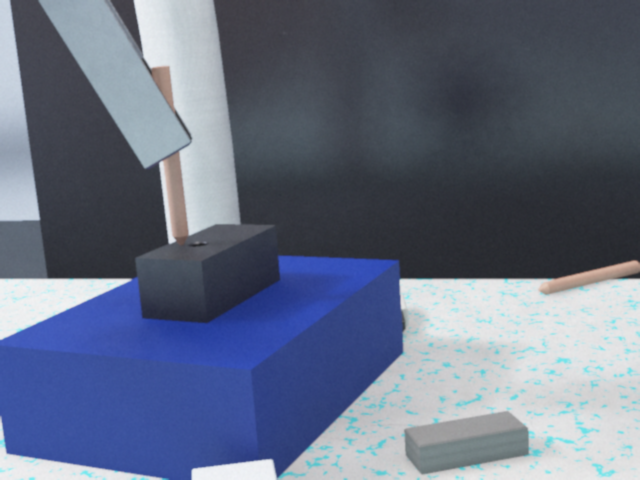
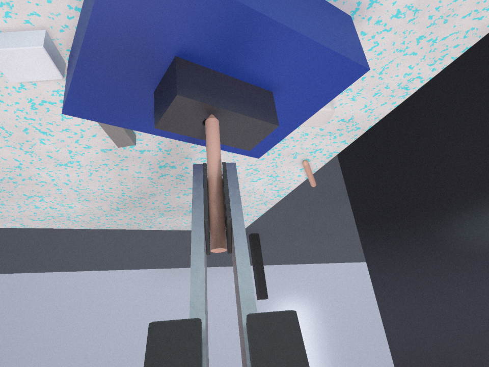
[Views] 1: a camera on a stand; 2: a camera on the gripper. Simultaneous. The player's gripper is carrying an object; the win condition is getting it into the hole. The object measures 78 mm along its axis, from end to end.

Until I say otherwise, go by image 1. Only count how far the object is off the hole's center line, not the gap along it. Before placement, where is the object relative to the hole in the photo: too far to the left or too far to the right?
It's too far to the left.

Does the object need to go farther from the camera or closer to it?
Closer to the camera, by 1.5 mm.

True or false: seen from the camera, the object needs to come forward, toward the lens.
True

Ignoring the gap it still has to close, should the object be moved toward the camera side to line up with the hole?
Yes

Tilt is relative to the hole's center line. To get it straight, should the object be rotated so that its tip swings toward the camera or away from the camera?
Toward the camera

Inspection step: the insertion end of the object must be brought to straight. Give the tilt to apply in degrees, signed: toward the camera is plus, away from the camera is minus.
2°

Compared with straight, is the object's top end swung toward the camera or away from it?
The top end is swung toward the camera.
